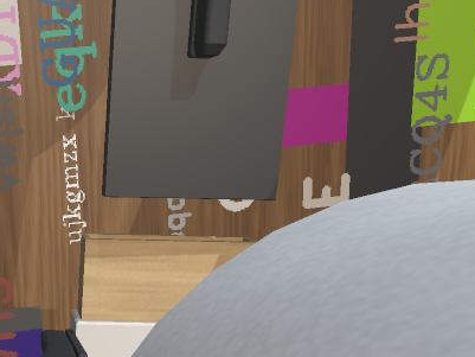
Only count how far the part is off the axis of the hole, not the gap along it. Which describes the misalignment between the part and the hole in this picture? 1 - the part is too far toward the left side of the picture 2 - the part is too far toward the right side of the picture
2
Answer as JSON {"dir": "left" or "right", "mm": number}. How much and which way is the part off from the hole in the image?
{"dir": "right", "mm": 4}
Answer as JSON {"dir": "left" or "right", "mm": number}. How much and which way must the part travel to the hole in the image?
{"dir": "left", "mm": 4}
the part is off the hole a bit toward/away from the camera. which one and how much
toward, 14 mm
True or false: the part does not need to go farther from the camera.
False
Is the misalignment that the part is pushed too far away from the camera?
No
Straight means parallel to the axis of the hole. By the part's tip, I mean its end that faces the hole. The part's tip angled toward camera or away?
toward
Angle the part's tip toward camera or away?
away
